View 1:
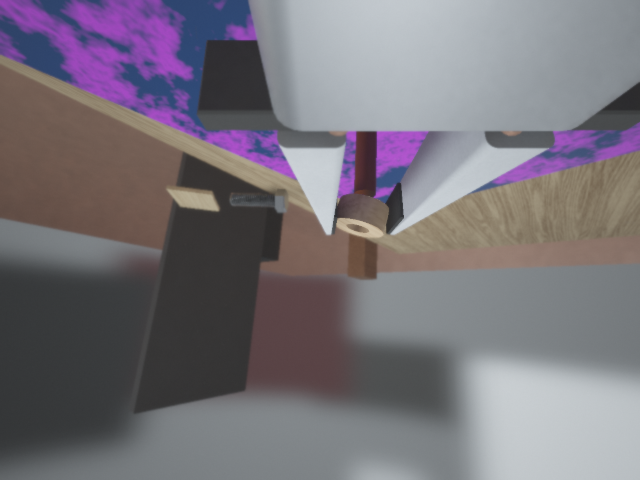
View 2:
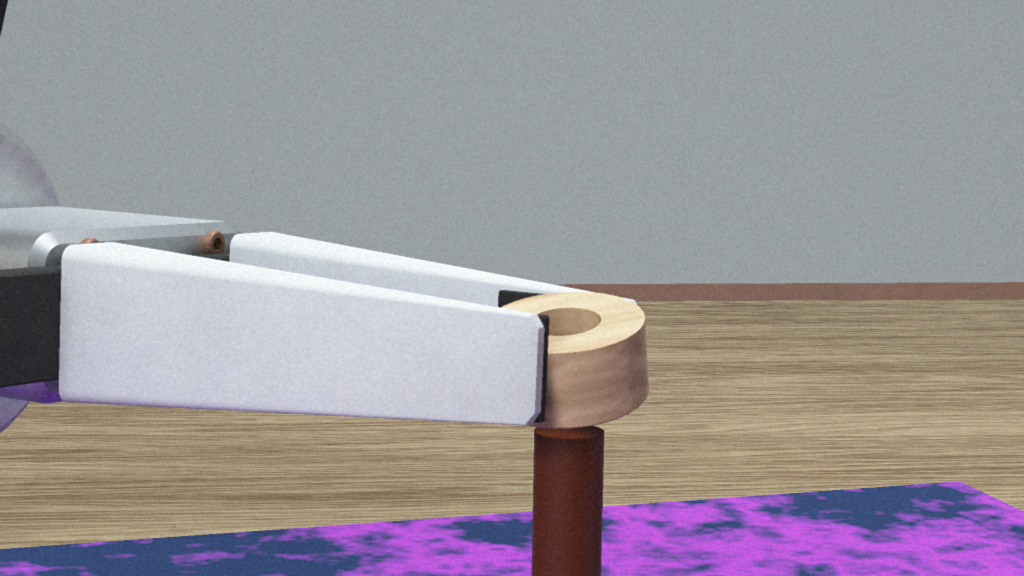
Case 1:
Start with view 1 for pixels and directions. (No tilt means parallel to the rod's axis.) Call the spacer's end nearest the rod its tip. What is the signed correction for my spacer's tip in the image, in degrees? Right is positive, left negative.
-13°

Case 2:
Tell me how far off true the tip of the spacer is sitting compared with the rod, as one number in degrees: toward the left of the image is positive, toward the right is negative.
-13°
